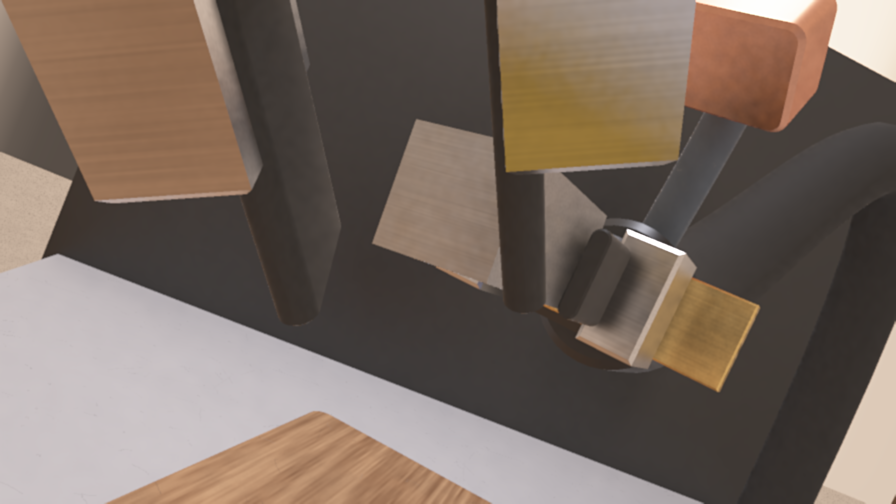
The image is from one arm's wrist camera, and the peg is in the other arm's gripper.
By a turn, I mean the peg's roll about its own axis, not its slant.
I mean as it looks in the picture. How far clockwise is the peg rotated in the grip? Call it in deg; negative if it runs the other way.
-7
